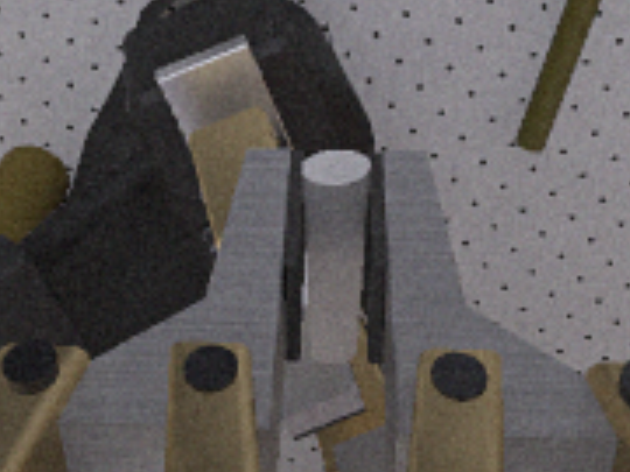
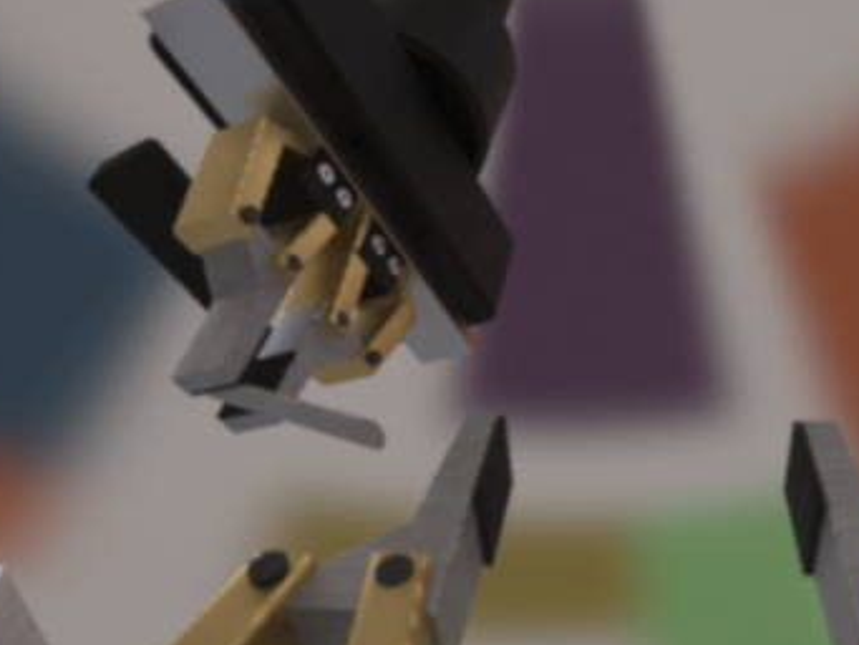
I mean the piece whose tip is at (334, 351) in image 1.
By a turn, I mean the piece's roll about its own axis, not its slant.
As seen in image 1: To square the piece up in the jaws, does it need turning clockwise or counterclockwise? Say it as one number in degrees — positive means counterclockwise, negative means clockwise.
-7

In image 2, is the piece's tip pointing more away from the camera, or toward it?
Toward

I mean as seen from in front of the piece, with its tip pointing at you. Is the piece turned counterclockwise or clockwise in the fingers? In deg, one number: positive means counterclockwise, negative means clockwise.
-7
